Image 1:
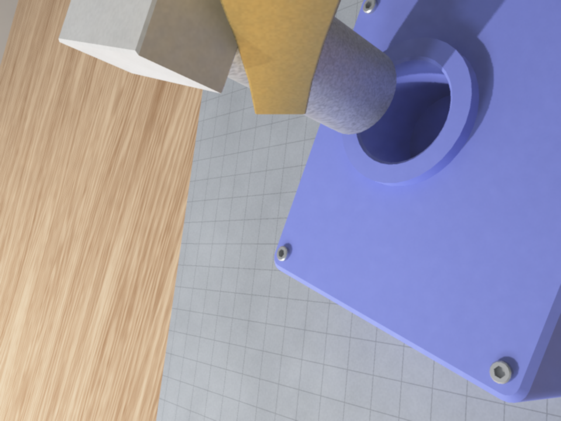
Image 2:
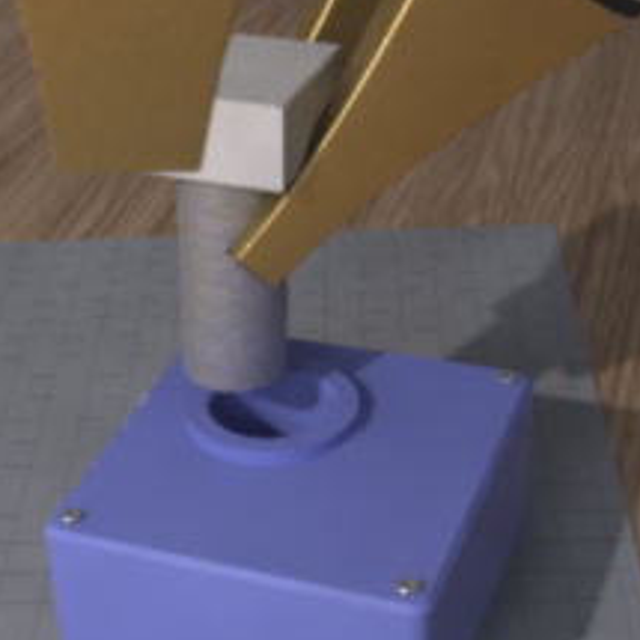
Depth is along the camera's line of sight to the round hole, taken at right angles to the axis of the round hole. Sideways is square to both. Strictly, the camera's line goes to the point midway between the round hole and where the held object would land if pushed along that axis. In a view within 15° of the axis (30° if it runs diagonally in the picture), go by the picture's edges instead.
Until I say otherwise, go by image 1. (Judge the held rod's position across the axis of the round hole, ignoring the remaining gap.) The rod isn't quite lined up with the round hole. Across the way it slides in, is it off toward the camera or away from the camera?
away
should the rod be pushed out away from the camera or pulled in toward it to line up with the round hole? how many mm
pulled in toward the camera, 9 mm
